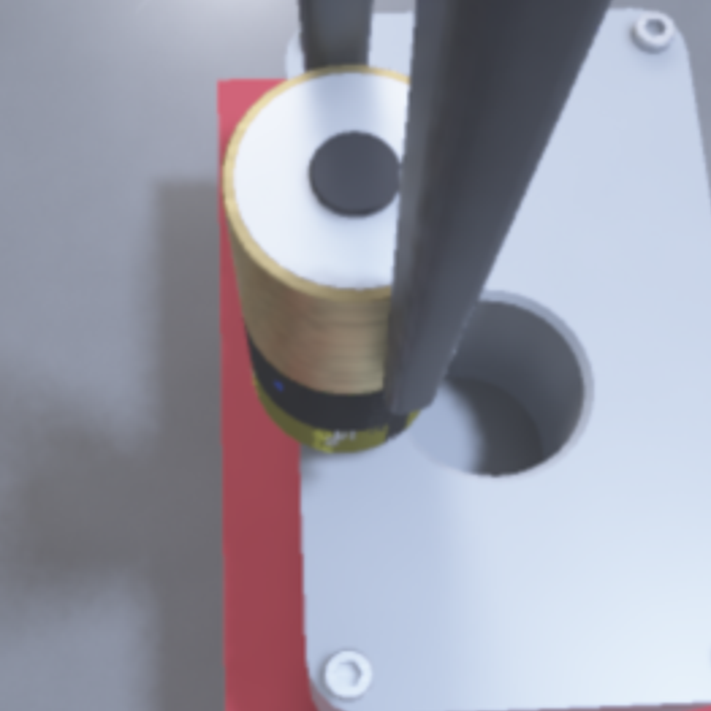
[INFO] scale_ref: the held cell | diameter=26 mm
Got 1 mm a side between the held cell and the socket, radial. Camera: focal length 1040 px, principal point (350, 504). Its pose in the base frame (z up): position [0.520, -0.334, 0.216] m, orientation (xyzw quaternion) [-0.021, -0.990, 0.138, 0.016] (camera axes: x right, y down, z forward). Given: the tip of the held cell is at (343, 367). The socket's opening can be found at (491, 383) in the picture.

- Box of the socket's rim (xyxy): [396, 297, 586, 474]
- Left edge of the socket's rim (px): (397, 362)

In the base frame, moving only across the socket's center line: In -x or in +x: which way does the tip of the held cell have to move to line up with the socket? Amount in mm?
-x, 22 mm
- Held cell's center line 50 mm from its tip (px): (355, 177)

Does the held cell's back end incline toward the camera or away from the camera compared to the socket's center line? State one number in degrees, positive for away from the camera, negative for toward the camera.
-2

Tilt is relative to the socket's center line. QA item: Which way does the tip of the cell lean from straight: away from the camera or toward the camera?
The tip leans 2° away from the camera.

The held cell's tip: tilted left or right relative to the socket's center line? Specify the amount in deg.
Left, 1°
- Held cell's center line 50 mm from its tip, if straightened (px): (353, 163)

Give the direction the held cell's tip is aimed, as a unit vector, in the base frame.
[0.00, -0.03, -1.00]
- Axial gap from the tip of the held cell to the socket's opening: 2 mm
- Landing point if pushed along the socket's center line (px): (342, 374)

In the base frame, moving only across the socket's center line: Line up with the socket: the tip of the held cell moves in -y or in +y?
+y

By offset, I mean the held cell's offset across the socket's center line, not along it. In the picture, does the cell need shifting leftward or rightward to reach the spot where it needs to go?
It needs shifting rightward.

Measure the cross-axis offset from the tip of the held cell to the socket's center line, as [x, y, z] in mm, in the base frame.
[-21.6, 2.2, 0.0]
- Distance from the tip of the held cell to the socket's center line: 22 mm
